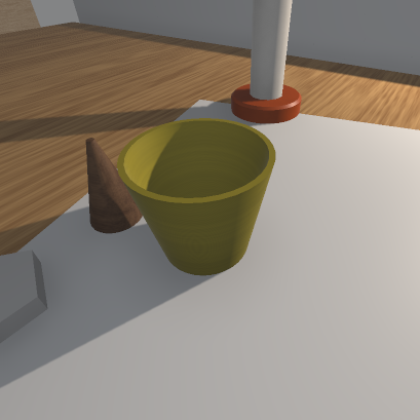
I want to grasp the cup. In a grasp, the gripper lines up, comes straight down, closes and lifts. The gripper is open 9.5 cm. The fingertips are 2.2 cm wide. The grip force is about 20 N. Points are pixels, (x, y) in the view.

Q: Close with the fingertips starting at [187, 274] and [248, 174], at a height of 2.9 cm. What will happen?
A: It's held firmly, and lifts cleanly.
